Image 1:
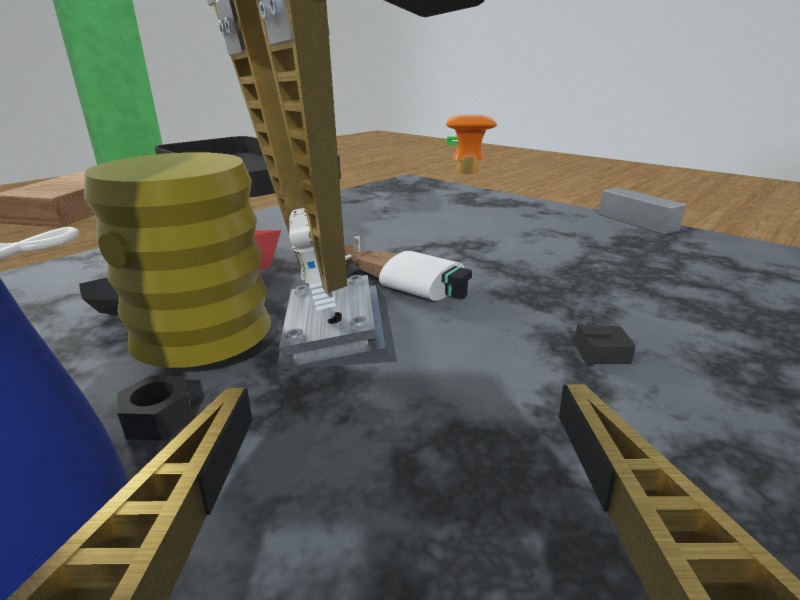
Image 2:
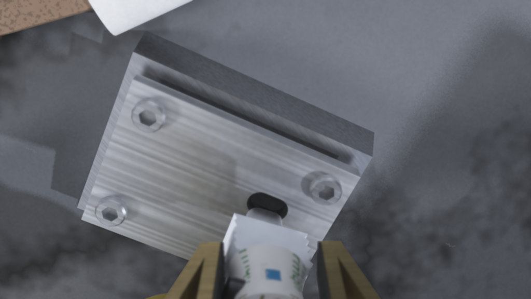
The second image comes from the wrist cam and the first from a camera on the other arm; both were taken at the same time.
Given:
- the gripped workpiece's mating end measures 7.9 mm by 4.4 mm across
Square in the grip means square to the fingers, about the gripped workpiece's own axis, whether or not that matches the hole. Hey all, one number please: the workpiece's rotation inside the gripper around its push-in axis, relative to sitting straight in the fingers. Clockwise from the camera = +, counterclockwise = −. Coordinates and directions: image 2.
21°
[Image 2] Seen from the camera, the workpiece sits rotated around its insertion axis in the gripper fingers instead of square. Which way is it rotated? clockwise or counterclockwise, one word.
clockwise
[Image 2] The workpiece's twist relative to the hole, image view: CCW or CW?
CCW
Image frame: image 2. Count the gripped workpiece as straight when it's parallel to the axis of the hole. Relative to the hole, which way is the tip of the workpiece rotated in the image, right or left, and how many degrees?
Left, 3 degrees
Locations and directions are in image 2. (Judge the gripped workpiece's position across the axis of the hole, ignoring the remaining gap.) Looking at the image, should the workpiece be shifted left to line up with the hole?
No
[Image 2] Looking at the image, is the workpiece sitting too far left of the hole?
Yes
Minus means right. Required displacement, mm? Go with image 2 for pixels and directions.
-0.7 mm
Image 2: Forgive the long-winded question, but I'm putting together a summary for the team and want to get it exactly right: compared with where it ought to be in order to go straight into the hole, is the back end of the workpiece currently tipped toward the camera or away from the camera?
Away
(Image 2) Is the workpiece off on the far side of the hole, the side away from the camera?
Yes
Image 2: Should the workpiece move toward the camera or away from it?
toward
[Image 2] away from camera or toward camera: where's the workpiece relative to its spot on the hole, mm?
away from camera, 1.6 mm
